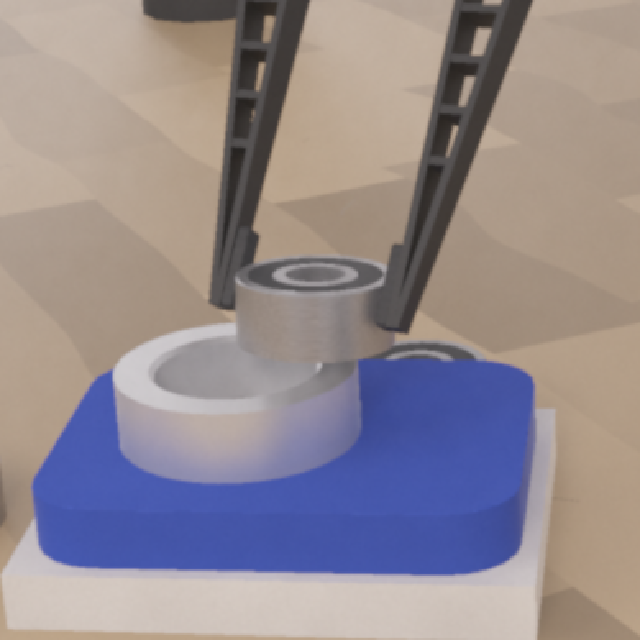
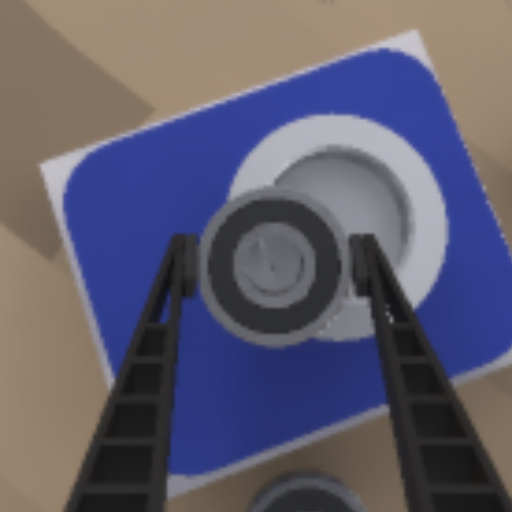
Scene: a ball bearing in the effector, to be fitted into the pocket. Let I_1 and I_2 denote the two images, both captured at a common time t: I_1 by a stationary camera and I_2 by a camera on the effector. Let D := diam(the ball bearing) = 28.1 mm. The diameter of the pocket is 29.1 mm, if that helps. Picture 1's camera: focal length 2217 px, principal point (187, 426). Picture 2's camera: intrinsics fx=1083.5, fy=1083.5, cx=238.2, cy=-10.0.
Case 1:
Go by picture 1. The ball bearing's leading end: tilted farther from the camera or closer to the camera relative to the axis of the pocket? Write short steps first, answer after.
If it were straight, the ball bearing would be seen about 69° from end-on
It's seen about 74° from end-on
Its back end leans 74 - 69 = 5° farther from the camera, so its leading end points closer to the camera
Final answer: Closer

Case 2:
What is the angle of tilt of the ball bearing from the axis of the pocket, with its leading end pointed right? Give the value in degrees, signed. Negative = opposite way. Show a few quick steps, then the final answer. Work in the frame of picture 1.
Leading end at (315, 339)
10 mm back along its center line: (315, 285)
If it were straight, that would be at (312, 286)
The difference has a component of 2.9 px right
At about 5.73 px/mm, that's 2.9 / 5.73 = 0.5 mm
Its back end leans asin(0.5 / 10) = 3° that way, so its leading end points left
Final answer: -3
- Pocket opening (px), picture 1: (234, 365)
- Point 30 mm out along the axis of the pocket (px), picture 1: (223, 204)
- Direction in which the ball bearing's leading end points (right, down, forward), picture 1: [0.03, 0.95, 0.32]
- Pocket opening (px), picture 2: (335, 224)
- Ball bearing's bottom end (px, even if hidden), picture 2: (272, 262)
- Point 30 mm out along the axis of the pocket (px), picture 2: (350, 209)
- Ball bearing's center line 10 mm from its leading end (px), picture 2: (274, 264)
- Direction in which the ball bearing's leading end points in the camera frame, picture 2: [0.01, 0.20, 0.98]
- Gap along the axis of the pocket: 3.9 mm
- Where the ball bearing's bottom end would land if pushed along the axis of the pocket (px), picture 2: (272, 263)
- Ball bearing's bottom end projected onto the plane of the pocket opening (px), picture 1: (316, 360)
